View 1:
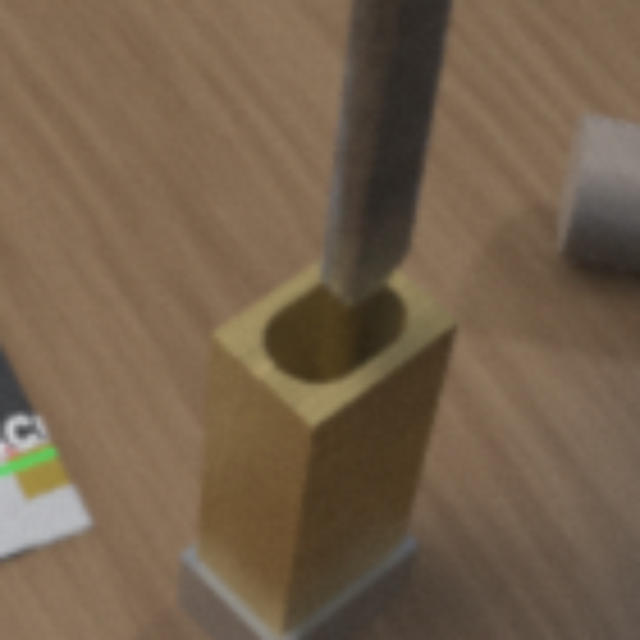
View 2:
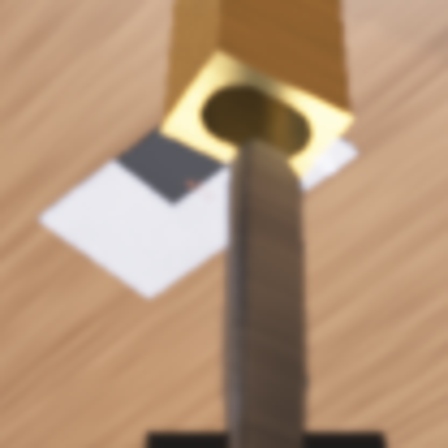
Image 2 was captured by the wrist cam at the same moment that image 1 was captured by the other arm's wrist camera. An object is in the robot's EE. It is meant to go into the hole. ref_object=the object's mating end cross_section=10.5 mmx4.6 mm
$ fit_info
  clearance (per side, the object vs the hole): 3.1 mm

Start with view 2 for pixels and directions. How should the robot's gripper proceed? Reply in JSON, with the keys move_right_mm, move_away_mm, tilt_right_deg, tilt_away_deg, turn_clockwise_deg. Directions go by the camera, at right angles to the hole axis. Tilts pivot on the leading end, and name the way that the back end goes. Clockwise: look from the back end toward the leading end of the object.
{"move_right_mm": -1.2, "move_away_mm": 2.1, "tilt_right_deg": 0, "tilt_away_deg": 0, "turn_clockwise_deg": 0}
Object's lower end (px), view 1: (361, 286)
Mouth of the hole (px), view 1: (336, 327)
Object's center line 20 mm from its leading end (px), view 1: (383, 142)
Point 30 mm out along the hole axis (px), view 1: (366, 119)
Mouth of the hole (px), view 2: (256, 124)
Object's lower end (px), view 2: (265, 153)
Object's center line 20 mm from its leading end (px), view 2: (265, 260)
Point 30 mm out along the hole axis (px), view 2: (255, 279)
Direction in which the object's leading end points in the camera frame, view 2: [0.00, -0.64, 0.77]
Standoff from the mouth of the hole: 8.7 mm
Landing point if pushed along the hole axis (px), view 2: (265, 112)
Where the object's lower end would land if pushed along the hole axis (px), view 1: (352, 340)

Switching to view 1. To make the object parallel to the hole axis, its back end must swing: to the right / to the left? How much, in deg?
0°

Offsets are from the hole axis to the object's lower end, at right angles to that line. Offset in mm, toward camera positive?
1.4 mm
